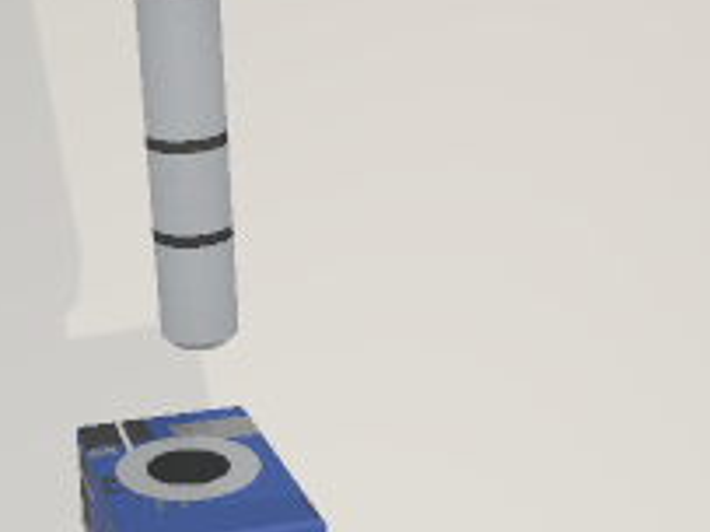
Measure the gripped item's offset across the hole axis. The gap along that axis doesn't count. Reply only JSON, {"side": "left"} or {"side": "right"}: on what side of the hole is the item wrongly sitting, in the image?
{"side": "right"}
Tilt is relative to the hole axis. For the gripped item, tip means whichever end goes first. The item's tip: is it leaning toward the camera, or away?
away
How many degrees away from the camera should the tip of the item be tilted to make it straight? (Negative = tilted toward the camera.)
-2.2°
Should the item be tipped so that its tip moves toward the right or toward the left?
Its tip should move toward the left.
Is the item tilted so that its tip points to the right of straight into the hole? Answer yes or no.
yes
